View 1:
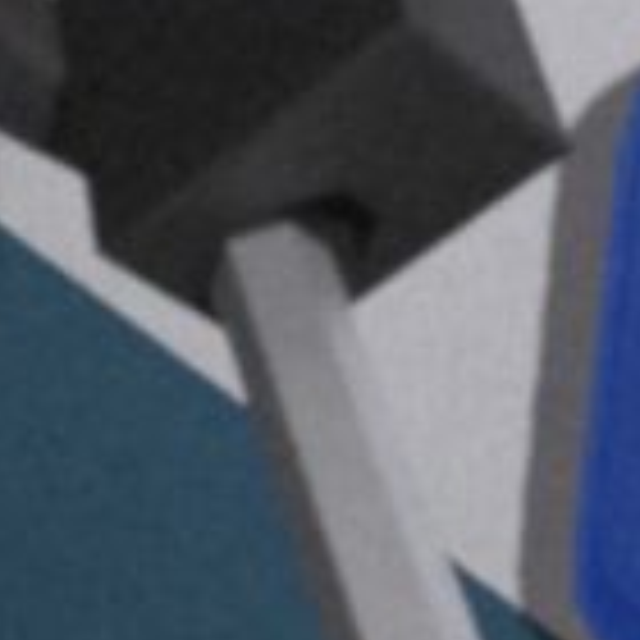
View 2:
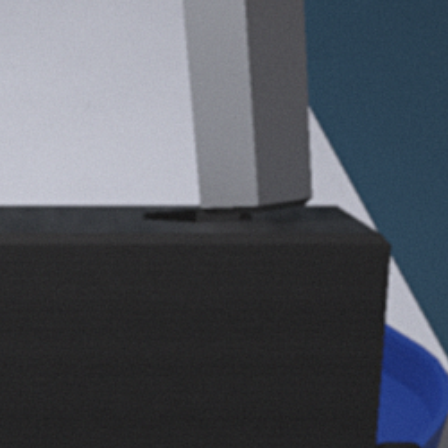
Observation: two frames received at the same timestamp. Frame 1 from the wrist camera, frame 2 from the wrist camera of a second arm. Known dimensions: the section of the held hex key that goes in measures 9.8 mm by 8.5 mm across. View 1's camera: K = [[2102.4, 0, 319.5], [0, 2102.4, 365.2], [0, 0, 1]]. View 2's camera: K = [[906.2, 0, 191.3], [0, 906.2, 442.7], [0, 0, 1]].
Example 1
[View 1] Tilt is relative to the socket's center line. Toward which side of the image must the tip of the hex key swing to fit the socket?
Right
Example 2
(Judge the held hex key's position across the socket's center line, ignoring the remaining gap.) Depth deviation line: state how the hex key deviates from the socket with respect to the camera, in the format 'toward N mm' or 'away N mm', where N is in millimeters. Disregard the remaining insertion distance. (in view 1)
away 1.1 mm
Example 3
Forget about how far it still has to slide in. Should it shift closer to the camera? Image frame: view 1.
Yes
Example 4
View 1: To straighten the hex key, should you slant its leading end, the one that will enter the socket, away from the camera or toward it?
toward
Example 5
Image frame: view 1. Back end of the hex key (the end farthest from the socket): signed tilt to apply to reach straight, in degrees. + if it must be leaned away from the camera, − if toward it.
2.4°
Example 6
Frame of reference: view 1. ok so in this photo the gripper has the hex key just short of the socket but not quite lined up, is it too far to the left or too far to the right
too far to the left
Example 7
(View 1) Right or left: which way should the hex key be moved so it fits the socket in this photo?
right
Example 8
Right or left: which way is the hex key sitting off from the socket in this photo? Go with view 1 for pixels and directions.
left
